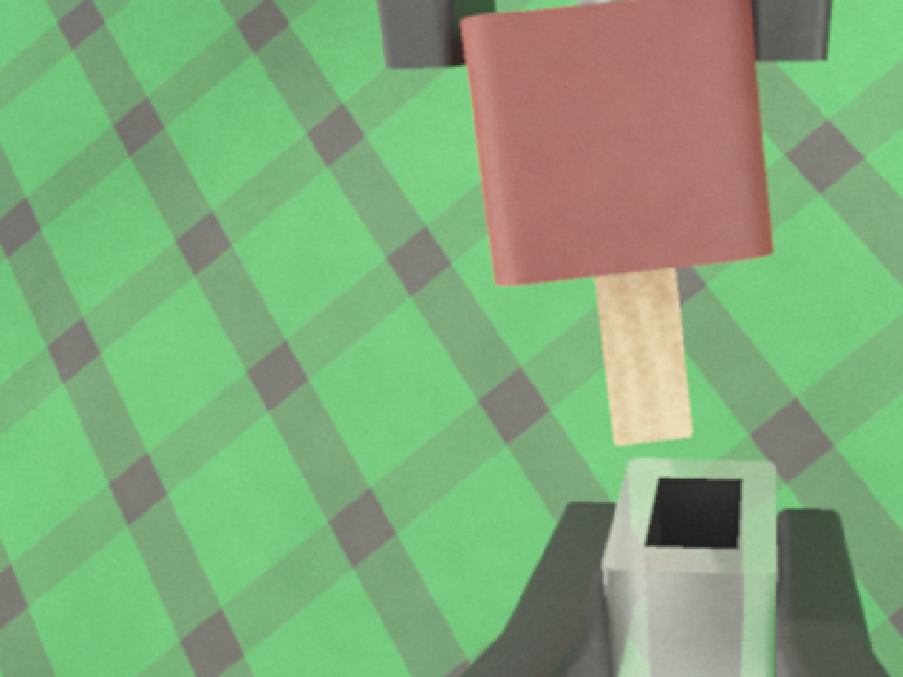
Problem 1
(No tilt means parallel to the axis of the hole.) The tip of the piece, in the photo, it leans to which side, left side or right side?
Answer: right

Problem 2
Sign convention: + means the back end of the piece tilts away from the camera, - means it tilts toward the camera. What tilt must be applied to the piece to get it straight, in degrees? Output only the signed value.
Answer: -13

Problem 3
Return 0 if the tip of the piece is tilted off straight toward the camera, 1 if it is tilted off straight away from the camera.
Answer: 0

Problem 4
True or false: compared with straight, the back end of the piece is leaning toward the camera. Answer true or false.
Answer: false

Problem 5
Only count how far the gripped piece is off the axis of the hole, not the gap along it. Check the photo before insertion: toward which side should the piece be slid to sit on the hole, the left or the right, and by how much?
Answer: The right, 6 mm

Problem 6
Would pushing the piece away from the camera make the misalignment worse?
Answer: Yes
